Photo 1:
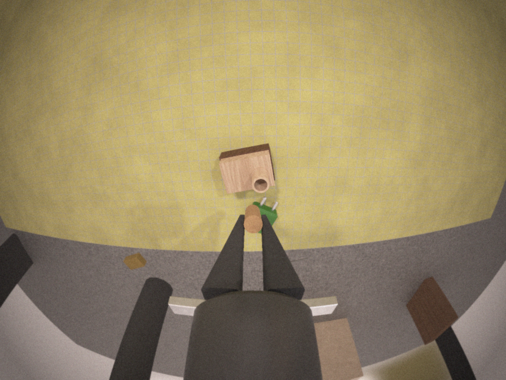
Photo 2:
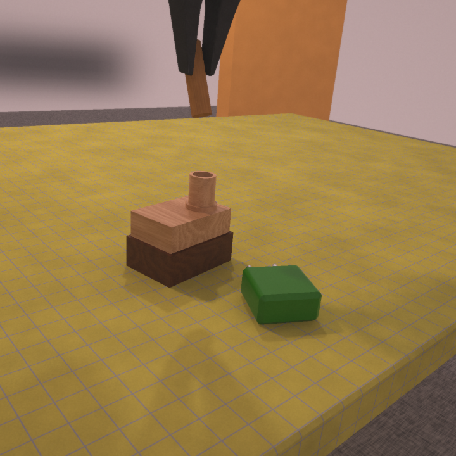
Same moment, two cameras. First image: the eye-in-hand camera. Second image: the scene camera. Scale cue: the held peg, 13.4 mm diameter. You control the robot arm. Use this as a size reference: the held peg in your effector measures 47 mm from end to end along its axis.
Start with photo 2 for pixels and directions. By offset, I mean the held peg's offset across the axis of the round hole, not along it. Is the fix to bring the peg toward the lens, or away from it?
Away from the lens, 10.9 mm.
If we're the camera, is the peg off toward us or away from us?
toward us
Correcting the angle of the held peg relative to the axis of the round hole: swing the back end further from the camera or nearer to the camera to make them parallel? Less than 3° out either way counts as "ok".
nearer
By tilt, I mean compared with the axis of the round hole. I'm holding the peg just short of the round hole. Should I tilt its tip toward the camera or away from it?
Away from the camera.
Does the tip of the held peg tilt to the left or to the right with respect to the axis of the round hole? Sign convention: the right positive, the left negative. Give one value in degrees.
12
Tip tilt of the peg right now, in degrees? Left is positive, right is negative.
-12°
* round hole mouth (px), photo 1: [260, 185]
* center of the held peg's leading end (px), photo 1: [252, 211]
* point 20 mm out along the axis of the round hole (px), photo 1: [261, 193]
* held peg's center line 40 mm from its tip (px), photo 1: [253, 222]
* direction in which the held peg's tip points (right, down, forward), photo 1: [-0.01, -0.09, 1.00]
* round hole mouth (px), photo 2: [203, 174]
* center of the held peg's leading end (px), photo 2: [201, 115]
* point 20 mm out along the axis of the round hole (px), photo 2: [204, 146]
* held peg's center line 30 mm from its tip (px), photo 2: [194, 69]
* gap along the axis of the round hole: 42.6 mm
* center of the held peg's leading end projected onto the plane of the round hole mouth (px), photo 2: [198, 178]
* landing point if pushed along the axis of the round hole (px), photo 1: [252, 190]
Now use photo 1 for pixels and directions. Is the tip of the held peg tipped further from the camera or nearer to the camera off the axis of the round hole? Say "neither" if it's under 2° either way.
further
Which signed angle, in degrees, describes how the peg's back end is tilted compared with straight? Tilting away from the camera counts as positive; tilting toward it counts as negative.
-22°
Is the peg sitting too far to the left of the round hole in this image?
Yes
